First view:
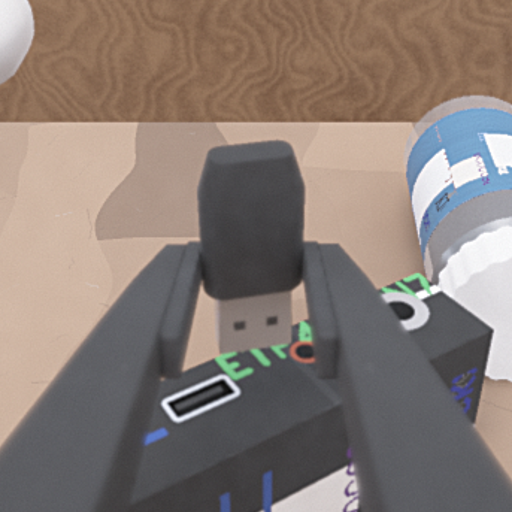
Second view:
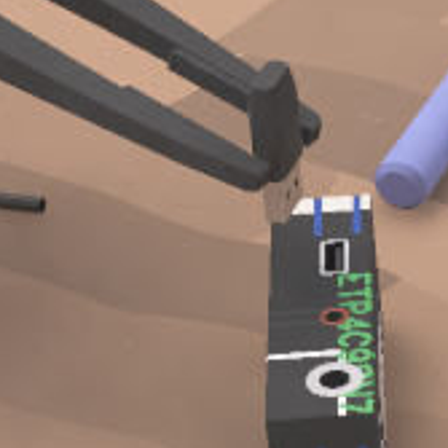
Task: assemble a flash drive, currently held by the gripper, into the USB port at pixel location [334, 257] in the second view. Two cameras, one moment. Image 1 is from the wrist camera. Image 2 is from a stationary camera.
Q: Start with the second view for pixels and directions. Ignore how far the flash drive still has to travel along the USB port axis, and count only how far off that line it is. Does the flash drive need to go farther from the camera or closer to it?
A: Farther from the camera, by 5.0 mm.
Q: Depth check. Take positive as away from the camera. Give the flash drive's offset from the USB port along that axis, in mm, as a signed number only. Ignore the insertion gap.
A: -5.0
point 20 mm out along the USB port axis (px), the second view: [327, 185]
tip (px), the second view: [285, 208]
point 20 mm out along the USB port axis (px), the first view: [195, 313]
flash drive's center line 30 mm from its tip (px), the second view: [272, 96]
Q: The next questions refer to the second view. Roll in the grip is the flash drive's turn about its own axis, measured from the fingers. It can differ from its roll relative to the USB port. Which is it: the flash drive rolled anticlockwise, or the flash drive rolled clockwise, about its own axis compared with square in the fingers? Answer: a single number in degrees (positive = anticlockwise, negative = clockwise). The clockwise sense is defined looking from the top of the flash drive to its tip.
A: 13
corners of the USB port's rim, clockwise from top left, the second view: [324, 243], [345, 241], [345, 271], [323, 273]
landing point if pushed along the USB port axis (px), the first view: [254, 417]
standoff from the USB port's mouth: 18.1 mm
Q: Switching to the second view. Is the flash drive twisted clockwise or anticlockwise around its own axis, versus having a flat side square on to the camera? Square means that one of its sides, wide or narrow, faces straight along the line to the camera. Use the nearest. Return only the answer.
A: clockwise
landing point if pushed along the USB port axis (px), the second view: [292, 274]
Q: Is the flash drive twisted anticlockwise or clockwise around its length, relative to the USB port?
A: clockwise
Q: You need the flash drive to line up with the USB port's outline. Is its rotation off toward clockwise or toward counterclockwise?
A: It's off toward clockwise.
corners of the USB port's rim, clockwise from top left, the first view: [165, 402], [223, 377], [236, 392], [177, 419]
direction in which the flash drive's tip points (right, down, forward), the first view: [0.02, 0.83, 0.56]
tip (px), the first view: [253, 341]
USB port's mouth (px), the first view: [201, 397]
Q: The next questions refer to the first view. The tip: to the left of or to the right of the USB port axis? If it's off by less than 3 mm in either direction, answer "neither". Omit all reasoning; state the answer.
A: right
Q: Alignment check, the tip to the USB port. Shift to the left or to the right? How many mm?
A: left, 9.5 mm
